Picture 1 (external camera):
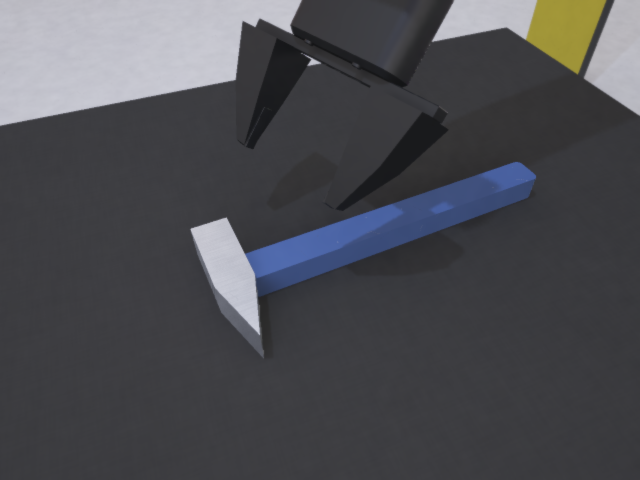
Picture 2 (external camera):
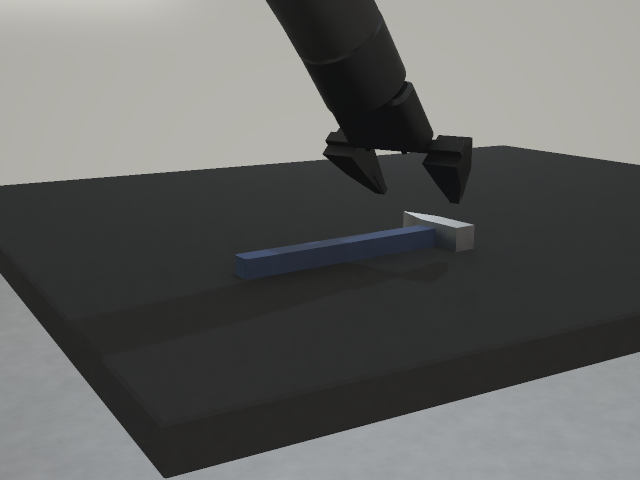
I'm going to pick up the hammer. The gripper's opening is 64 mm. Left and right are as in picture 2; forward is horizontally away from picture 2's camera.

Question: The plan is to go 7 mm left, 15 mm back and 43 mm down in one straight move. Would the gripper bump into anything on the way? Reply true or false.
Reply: true
